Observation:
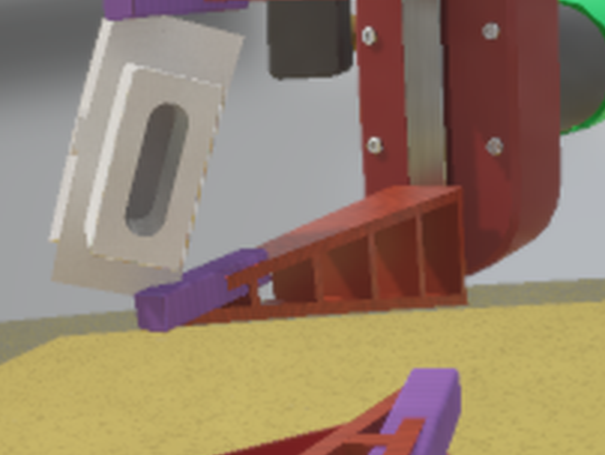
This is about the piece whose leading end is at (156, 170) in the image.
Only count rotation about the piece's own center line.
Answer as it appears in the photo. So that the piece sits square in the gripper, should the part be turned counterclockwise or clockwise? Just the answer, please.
counterclockwise
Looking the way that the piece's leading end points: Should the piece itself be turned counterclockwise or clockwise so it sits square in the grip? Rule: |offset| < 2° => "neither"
clockwise
